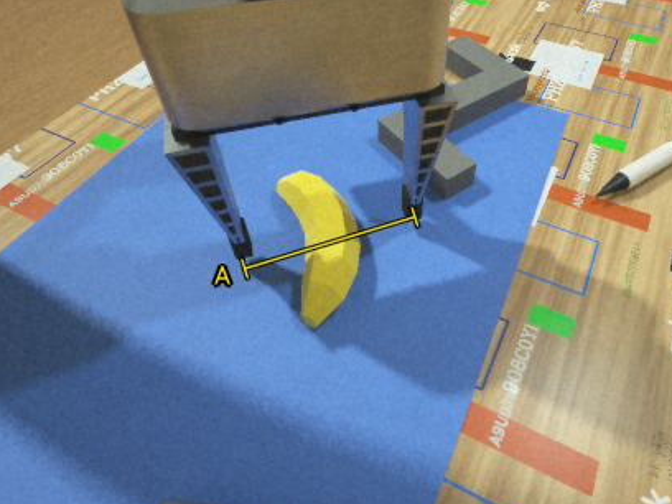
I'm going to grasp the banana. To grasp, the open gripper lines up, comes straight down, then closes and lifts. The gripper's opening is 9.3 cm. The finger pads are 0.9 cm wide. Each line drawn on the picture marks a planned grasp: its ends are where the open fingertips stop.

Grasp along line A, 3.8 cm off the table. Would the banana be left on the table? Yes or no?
Yes
